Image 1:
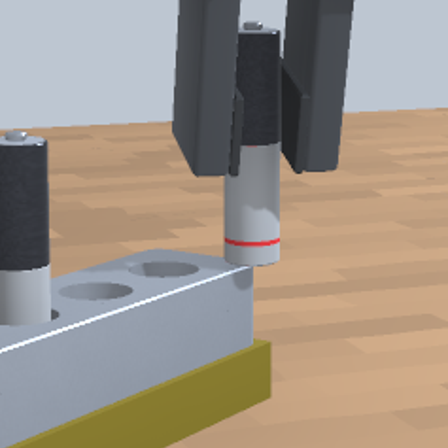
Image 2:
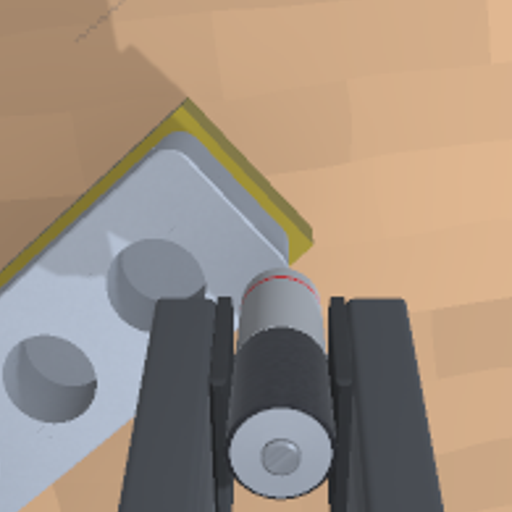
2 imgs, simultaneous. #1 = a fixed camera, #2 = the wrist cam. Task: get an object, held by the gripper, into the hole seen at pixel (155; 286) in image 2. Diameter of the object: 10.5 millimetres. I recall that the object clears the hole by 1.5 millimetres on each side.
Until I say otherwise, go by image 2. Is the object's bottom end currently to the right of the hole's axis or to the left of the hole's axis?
Right

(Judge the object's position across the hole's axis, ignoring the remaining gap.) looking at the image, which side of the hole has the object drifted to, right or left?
right
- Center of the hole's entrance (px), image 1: (163, 269)
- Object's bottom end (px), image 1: (252, 260)
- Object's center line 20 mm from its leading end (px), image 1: (252, 157)
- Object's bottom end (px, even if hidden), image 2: (280, 304)
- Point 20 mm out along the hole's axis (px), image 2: (136, 336)
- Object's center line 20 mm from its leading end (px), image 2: (280, 360)
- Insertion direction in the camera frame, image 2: [0.00, -0.04, 1.00]
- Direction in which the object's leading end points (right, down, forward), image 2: [0.00, -0.05, 1.00]
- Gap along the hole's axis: 1 mm
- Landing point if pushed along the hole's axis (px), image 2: (280, 301)
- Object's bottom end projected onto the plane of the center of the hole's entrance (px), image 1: (251, 266)
